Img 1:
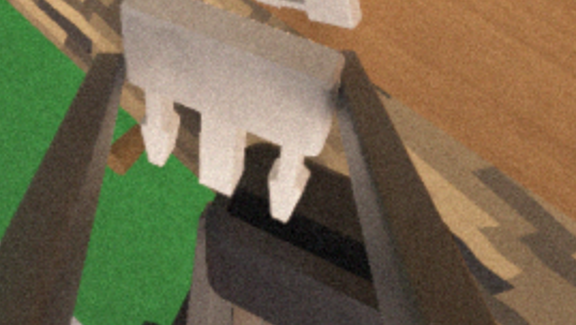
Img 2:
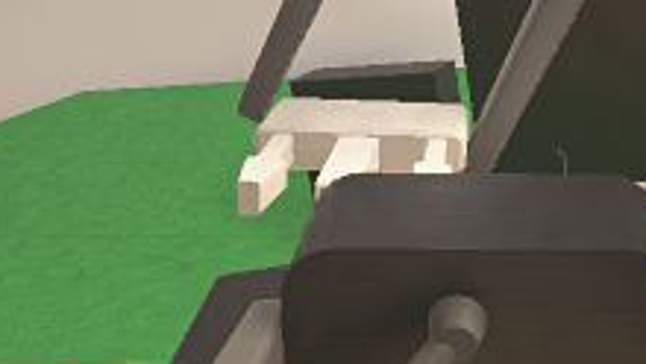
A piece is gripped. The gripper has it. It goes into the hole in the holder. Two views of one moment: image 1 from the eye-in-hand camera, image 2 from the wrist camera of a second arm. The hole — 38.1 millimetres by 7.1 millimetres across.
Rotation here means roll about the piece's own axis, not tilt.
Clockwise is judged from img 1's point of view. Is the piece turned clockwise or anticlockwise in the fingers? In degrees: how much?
Clockwise, 25°

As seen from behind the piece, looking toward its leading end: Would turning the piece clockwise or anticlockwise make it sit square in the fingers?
Anticlockwise

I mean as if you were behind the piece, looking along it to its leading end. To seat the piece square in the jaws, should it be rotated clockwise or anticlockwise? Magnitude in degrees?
Anticlockwise, 25°
